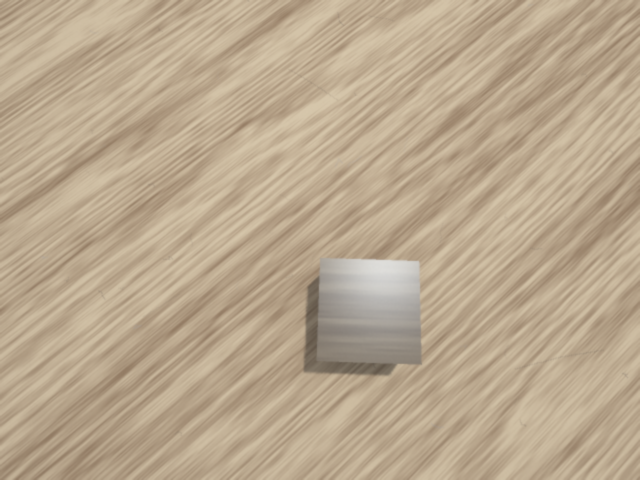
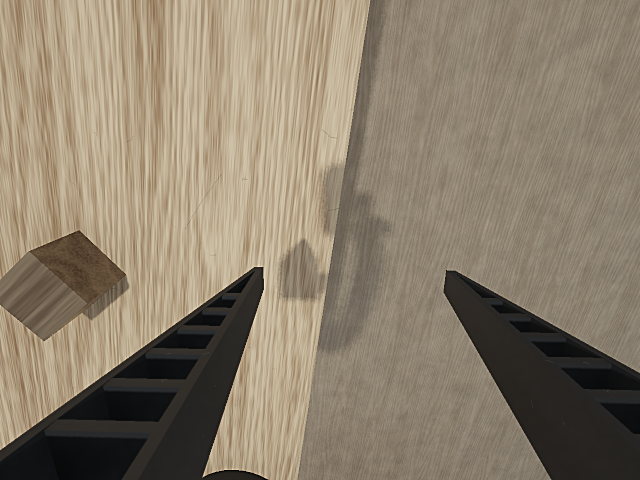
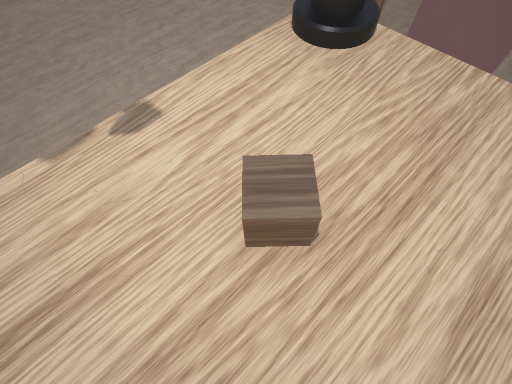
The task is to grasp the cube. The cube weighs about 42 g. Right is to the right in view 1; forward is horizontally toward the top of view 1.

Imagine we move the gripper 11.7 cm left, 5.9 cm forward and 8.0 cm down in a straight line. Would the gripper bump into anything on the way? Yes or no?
Yes
